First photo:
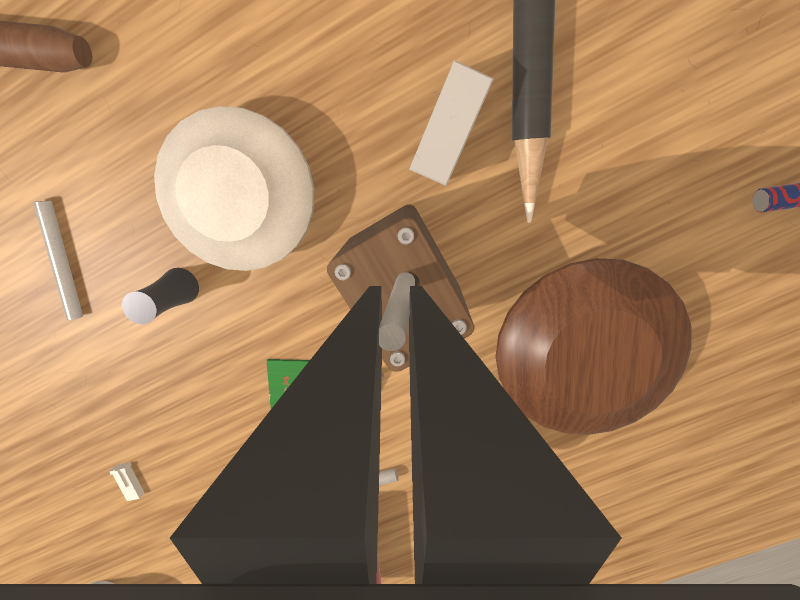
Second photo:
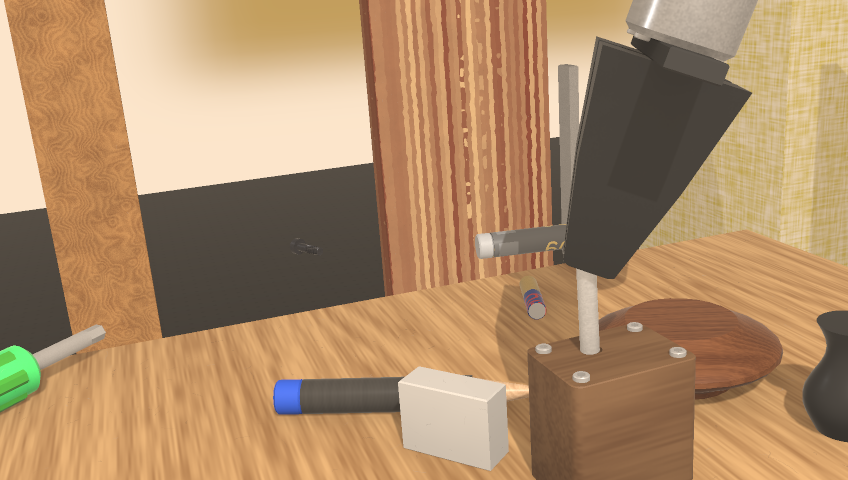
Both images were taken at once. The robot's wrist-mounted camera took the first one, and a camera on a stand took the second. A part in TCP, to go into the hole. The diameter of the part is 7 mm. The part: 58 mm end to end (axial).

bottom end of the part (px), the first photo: [405, 281]
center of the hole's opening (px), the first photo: [408, 282]
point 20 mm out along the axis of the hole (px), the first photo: [408, 299]
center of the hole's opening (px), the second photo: [591, 349]
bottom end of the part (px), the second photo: [590, 350]
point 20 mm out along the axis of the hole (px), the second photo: [590, 298]
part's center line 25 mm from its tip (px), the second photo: [587, 287]
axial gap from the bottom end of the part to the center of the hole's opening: 0 mm
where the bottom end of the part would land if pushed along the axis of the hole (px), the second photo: [590, 350]
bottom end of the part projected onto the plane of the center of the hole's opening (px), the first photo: [405, 281]
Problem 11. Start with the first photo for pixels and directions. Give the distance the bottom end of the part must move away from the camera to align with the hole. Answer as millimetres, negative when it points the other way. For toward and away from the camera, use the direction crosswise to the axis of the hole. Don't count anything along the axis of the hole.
0
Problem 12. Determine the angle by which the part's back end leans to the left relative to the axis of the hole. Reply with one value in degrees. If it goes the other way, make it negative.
3
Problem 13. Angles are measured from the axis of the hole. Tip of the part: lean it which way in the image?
Left
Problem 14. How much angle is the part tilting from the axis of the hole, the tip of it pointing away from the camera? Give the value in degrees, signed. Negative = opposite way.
2
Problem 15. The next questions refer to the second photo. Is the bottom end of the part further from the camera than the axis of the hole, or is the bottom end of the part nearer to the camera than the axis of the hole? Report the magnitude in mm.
nearer, 1 mm
